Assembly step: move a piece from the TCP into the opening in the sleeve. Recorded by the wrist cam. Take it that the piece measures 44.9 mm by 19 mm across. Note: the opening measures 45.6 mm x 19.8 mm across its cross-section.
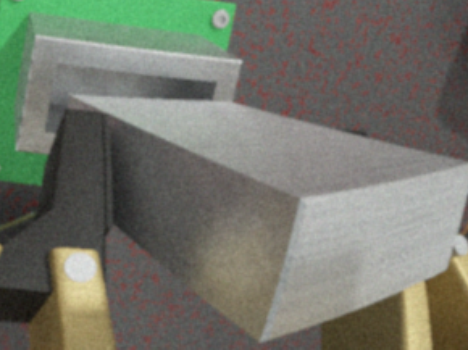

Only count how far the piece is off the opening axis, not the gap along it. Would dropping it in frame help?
No
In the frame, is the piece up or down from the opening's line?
It's down from the line in the frame.
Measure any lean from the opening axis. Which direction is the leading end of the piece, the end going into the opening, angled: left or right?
left
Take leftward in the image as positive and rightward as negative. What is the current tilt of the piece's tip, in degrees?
15°
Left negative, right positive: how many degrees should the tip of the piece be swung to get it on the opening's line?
15°
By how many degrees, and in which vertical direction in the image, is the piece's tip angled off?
7° down
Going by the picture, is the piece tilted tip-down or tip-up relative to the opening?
tip-down
